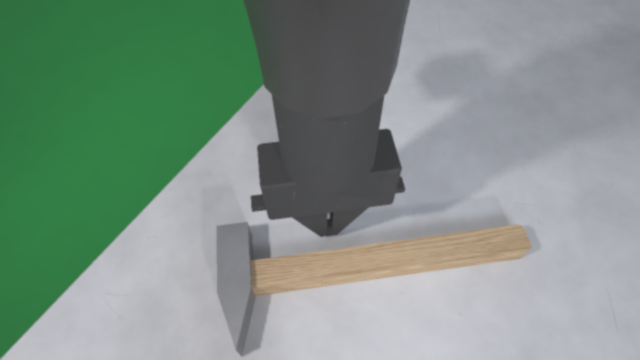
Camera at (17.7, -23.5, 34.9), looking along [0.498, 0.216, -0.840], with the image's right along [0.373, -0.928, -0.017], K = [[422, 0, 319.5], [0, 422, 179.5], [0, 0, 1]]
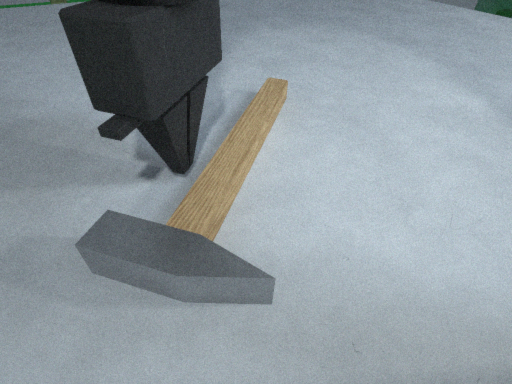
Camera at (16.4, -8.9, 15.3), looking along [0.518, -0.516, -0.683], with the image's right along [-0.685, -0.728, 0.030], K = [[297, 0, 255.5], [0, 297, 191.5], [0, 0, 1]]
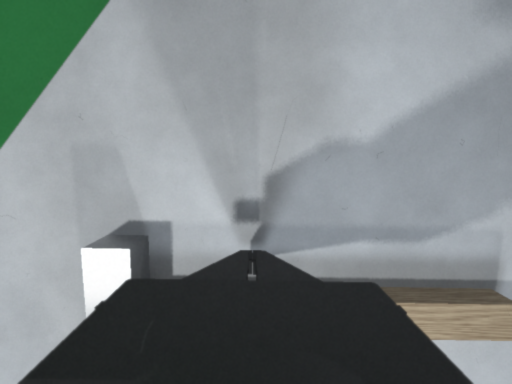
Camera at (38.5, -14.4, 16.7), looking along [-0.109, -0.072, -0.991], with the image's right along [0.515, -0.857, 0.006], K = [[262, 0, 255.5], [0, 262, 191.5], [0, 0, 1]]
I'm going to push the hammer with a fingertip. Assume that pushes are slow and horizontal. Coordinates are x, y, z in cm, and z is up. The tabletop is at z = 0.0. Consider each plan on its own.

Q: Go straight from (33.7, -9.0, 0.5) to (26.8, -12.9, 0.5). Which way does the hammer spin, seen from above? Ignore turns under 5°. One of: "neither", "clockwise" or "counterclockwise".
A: counterclockwise

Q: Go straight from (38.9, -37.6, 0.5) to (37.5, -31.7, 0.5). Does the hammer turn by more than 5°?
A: No

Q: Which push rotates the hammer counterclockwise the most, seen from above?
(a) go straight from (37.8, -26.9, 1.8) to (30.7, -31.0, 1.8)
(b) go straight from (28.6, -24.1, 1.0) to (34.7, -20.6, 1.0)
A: (b)
